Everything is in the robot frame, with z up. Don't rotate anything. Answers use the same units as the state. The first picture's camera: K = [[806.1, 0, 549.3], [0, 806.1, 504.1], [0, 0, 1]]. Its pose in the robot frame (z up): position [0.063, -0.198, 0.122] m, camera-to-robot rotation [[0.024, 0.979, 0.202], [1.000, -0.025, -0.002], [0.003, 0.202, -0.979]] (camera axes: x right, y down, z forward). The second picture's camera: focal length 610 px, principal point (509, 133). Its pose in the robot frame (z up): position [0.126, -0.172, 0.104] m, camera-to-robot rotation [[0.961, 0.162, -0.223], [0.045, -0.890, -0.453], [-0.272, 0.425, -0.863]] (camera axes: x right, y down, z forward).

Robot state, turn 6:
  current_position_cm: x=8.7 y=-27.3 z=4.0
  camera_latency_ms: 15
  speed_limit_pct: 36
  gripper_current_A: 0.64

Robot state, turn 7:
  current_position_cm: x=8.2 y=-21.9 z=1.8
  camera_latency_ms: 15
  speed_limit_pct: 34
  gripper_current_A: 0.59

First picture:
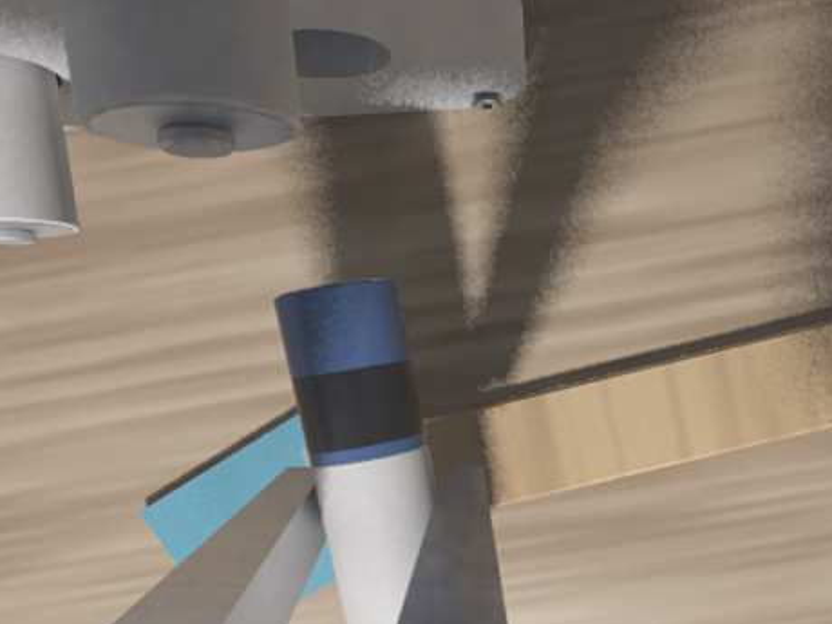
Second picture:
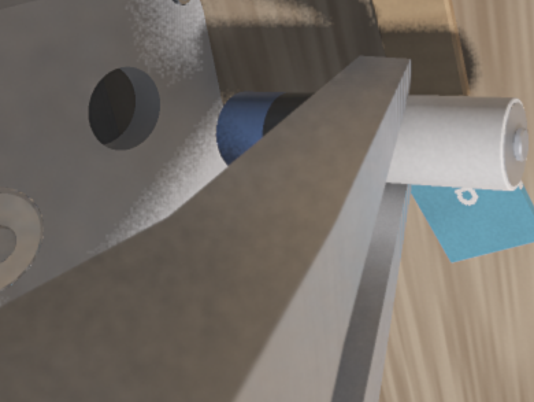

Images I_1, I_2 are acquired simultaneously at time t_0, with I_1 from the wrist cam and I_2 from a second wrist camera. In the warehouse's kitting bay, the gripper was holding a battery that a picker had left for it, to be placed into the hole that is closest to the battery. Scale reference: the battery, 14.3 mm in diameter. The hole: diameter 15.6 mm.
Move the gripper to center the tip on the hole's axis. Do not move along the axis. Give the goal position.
x=8.2 y=-21.8 z=1.8

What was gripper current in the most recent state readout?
0.59 A

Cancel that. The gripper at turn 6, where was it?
x=8.7 y=-27.3 z=4.0

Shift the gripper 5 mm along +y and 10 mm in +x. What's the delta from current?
x=1.0 y=0.5 z=0.0
